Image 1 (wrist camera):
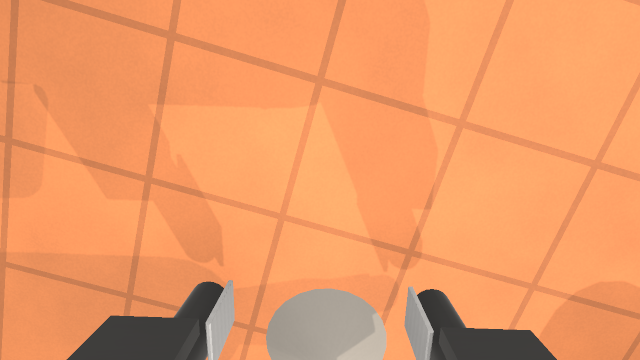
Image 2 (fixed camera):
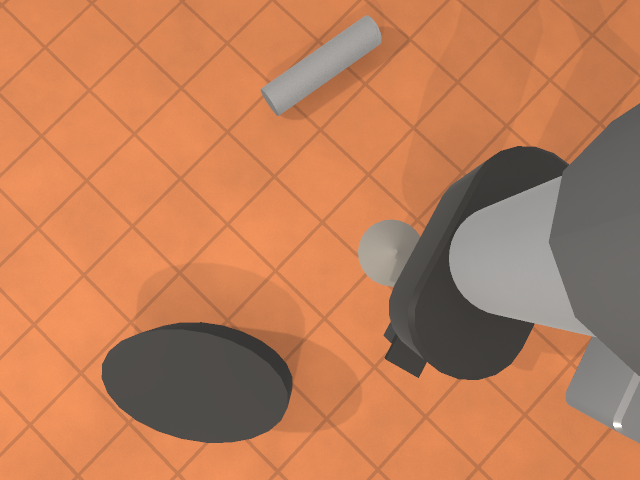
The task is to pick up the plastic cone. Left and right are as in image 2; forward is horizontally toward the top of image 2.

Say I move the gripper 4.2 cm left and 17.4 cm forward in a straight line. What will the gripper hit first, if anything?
The plastic cone
